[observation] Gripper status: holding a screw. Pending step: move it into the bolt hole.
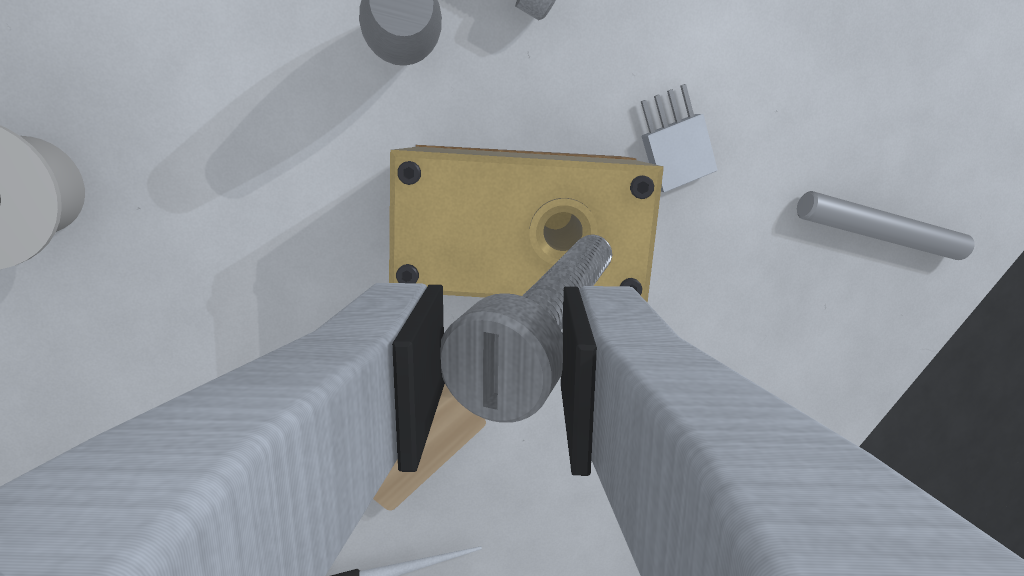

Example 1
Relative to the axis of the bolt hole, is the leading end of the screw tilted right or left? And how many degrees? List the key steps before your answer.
Leading end at (593, 252)
50 mm back along its center line: (527, 329)
If it were straight, that would be at (626, 308)
The difference has a component of 97.3 px left
At about 5.75 px/mm, that's 97.3 / 5.75 = 16.9 mm
Its tail end leans asin(16.9 / 50) = 20° that way, so its leading end points right
Final answer: right, 20°
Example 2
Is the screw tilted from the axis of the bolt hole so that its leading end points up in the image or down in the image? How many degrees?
up, 6°
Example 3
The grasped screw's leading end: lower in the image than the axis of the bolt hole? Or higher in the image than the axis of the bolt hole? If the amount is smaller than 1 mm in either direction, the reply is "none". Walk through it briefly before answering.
Leading end at (593, 252), bolt hole at (563, 232)
Gap along the axis ≈ 8.4 mm
Pushed straight in, it lands at (590, 246)
Its miss has a component of 14.0 px down in the image
Scale that way ≈ 3.76 px/mm
Offset = 14.0 / 3.76 = 3.7 mm
Final answer: lower
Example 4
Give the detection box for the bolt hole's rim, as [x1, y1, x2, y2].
[543, 213, 583, 252]
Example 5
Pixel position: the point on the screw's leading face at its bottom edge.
(593, 271)
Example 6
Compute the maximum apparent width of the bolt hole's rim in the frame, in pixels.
40 px
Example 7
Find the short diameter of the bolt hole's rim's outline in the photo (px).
39 px
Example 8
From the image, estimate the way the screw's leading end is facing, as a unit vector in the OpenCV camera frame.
[0.36, -0.32, 0.88]
